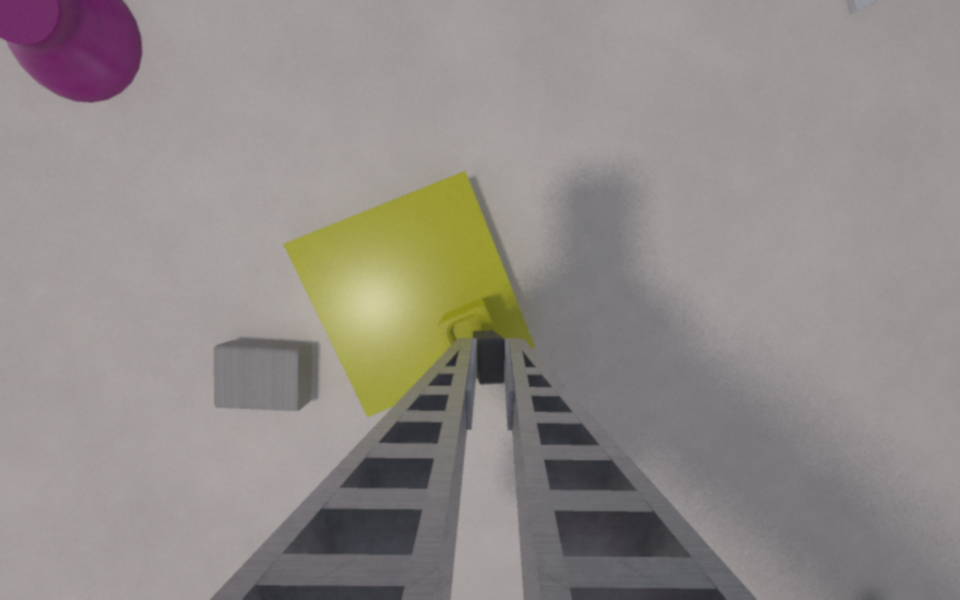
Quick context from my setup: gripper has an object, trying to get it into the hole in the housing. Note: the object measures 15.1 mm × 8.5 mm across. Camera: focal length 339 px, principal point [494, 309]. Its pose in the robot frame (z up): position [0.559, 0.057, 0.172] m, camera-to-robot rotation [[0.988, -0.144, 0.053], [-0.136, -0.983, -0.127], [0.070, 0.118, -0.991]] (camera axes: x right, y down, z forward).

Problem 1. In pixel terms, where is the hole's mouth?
[473, 344]
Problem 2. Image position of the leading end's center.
[483, 349]
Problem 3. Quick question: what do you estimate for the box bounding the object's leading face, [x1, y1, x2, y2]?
[474, 332, 492, 367]
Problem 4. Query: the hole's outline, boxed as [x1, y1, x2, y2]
[447, 314, 499, 374]
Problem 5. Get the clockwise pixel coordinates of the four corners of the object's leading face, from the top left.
[474, 332], [492, 332], [492, 366], [474, 367]
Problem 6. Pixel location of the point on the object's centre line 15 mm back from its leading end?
[489, 358]
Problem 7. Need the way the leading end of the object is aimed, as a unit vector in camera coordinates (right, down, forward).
[-0.17, -0.07, 0.98]
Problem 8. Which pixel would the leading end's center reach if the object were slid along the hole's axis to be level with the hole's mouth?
[483, 347]
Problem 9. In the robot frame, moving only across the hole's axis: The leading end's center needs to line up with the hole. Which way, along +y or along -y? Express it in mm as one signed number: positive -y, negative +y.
-2
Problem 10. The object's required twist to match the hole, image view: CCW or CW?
CCW
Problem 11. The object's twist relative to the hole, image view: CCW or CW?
CW
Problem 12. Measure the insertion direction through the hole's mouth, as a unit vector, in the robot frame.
[0.00, 0.00, -1.00]
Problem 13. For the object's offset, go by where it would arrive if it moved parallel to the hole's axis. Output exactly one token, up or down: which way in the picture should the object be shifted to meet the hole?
up
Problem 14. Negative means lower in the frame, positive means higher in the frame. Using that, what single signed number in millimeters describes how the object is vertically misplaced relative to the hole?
-1 mm
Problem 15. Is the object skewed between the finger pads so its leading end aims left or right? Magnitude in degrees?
left, 9°
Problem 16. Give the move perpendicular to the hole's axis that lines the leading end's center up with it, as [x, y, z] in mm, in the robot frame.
[-3.5, 1.6, 0.0]
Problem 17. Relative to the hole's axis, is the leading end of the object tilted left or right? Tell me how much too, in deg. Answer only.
left, 6°
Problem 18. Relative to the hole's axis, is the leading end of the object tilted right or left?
left
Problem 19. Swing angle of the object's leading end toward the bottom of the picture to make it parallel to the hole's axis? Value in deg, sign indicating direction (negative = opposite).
-3
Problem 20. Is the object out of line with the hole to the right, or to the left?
right
